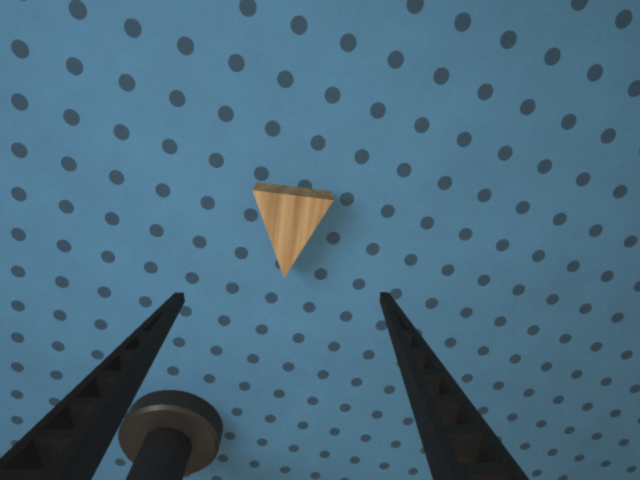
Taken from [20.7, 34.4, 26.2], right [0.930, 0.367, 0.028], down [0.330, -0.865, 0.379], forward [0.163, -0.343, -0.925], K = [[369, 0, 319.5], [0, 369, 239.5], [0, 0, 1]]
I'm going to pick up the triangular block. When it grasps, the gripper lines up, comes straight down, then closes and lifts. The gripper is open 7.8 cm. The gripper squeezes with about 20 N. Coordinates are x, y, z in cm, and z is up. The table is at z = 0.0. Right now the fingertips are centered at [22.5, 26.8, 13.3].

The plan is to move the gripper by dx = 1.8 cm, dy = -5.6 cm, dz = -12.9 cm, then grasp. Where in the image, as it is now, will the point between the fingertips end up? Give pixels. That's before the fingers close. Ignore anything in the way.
[291, 275]

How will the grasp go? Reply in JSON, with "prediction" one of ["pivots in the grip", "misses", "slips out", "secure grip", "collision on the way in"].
{"prediction": "misses"}

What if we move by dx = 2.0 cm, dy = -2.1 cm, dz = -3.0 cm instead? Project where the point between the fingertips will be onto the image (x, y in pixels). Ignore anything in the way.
[310, 310]

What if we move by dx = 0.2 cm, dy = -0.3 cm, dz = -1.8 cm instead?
[286, 283]

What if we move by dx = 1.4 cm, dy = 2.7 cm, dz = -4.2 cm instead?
[334, 216]

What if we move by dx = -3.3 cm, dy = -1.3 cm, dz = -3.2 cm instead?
[213, 262]

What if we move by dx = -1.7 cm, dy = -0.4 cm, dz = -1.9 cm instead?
[247, 271]

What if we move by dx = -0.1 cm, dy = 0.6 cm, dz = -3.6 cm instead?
[289, 247]

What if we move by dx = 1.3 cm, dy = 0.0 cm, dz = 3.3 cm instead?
[315, 361]

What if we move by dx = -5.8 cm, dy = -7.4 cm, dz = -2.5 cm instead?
[129, 354]
